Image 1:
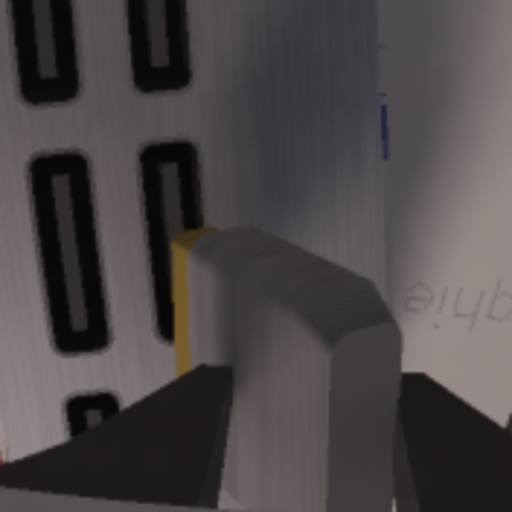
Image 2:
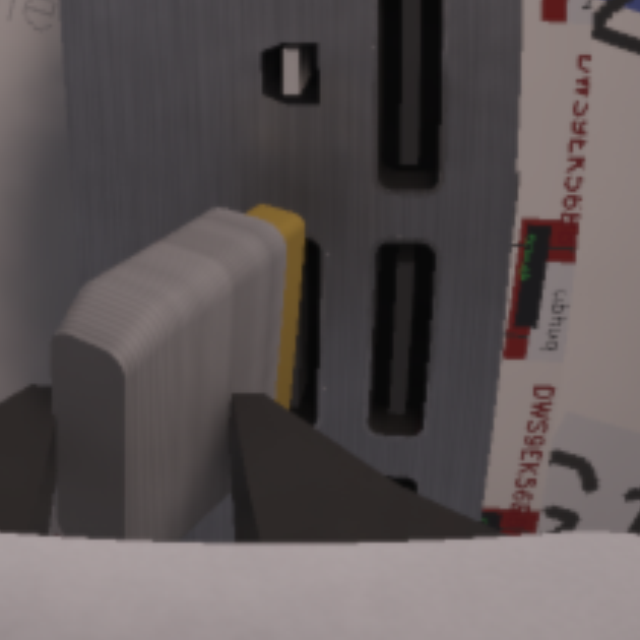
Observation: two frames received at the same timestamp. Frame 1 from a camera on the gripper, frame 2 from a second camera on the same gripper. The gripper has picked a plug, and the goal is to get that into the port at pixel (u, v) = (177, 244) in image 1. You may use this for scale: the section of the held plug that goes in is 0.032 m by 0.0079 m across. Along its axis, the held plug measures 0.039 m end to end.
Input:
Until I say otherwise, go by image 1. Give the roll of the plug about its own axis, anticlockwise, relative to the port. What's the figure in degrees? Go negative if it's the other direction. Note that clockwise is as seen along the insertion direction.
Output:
-5

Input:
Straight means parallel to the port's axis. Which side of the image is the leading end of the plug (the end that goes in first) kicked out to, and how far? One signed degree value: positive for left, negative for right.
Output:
20°

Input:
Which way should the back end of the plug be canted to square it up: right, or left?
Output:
It should be canted left.

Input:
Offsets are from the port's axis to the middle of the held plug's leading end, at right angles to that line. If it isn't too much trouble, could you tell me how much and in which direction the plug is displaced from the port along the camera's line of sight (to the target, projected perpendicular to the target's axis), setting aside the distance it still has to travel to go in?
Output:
9.6 mm away from the camera

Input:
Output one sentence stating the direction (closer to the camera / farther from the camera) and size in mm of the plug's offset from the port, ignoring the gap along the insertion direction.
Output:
The plug is 9.6 mm farther from the camera.
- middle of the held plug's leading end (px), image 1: (198, 332)
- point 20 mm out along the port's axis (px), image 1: (196, 297)
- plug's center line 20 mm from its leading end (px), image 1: (272, 384)
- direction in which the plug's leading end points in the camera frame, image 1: [-0.56, -0.11, 0.82]
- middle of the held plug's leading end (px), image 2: (273, 314)
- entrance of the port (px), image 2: (291, 337)
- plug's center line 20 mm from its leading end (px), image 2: (189, 380)
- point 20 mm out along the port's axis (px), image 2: (266, 406)
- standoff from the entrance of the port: 11.5 mm
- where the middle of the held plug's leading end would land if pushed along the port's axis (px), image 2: (286, 279)
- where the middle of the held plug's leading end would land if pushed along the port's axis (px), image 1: (187, 300)
